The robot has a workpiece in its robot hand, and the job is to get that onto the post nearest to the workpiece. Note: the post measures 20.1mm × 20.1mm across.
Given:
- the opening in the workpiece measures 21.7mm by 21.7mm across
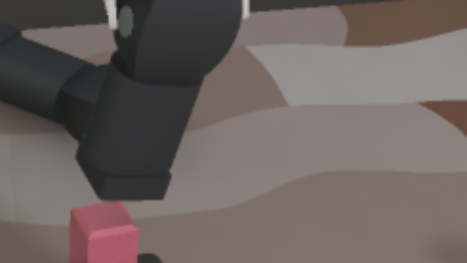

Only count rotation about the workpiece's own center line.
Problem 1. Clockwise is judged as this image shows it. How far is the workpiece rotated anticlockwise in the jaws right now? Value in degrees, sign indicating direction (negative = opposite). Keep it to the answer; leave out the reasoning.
19
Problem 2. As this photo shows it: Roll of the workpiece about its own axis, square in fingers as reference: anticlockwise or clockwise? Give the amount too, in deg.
Anticlockwise, 19°
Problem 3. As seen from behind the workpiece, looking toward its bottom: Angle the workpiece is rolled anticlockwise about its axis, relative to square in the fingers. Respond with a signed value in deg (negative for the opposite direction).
19
